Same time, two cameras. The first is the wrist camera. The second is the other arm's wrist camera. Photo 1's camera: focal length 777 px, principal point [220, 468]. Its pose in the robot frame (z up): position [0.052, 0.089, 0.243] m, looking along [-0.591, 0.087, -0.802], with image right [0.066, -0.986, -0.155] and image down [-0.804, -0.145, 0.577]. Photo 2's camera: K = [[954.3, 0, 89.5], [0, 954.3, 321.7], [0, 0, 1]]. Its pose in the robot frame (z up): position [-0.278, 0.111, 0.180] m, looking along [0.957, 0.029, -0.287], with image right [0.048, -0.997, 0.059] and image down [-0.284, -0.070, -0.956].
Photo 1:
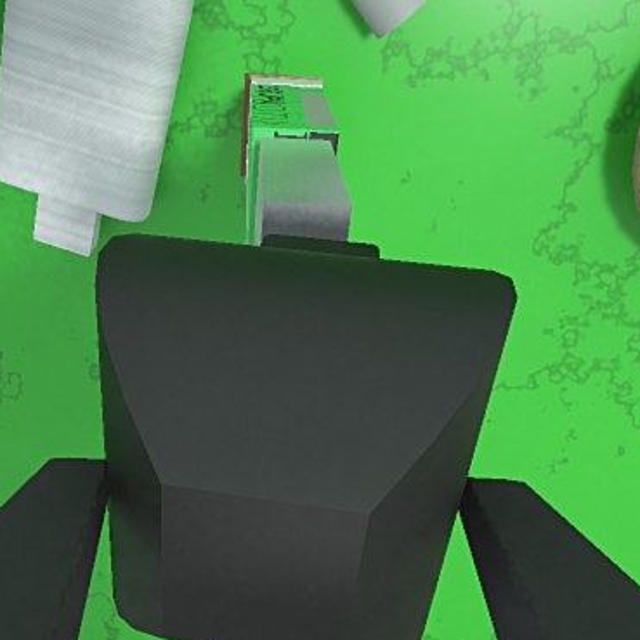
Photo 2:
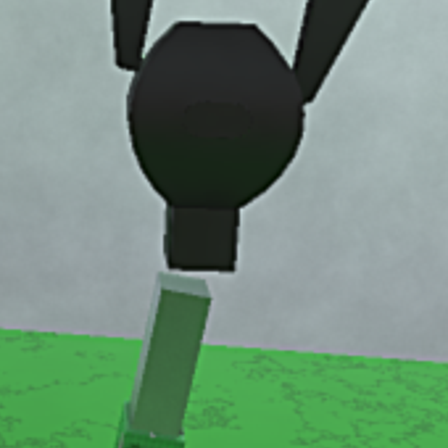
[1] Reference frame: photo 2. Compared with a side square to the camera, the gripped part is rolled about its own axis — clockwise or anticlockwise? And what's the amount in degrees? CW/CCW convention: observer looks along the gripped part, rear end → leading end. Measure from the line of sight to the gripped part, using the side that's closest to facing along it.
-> 6° anticlockwise
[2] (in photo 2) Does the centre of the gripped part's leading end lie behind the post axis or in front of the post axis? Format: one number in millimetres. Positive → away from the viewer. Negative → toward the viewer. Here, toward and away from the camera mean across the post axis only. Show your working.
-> Photo 2: leading end at [197, 261], post at [183, 283]
Photo 1: leading end at [312, 314], post at [301, 267]
Let g be the gap along the axis, d the offset away from photo 2's camera, and s the offset to the right in photo 2
s ≈ 2.6 mm
In photo 2 it looks 7.3 mm out along the axis: 0.97 g + 0.23 d = 7.3
In photo 1 it looks 8.0 mm out along the axis: 0.37 g - 0.87 d + 0.33 s = 8.0
Solving: g = 8.6 mm, d = -4.5 mm
So: -4.5
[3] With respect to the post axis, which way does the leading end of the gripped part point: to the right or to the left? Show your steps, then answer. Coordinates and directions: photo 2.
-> Leading end at [197, 261]
50 mm back along its center line: [209, 85]
If it were straight, that would be at [236, 88]
The difference has a component of 27.4 px to the left
At about 3.61 px/mm, that's 27.4 / 3.61 = 7.6 mm
Its rear end leans asin(7.6 / 50) = 9° that way, so its leading end points to the right
So: right
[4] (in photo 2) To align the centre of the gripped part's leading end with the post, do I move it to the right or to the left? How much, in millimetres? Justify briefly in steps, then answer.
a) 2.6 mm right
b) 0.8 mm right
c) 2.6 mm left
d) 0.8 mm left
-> Leading end at [197, 261], post at [183, 283]
Gap along the axis ≈ 8.6 mm
Pushed straight on, it lands at [191, 289]
Its miss has a component of 8.6 px to the right
Scale that way ≈ 3.37 px/mm
Offset = 8.6 / 3.37 = 2.6 mm
So: c
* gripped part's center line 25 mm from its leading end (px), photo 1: [297, 385]
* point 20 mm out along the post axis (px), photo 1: [308, 315]
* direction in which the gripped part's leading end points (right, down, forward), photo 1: [0.18, -0.57, 0.80]
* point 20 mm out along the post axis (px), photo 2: [198, 219]
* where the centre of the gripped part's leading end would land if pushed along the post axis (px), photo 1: [309, 293]
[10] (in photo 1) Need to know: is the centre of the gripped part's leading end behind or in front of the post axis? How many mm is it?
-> 5.2 mm behind
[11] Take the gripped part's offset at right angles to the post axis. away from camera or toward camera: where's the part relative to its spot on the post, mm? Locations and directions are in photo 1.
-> away from camera, 5.2 mm
